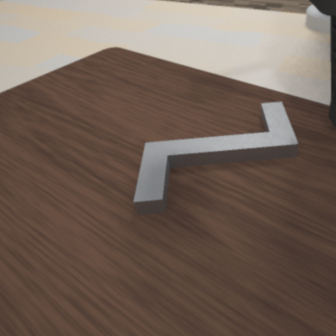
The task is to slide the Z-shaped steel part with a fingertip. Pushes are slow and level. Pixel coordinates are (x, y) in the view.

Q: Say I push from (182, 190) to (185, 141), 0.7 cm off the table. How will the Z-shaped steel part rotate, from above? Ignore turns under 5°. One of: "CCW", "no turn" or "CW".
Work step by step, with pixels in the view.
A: In the view, it goes mostly up.
The center of mass is at (220, 149).
The push's line passes left of the center of mass.
Pushing up, left of the center of mass, turns it clockwise.
Answer: CW
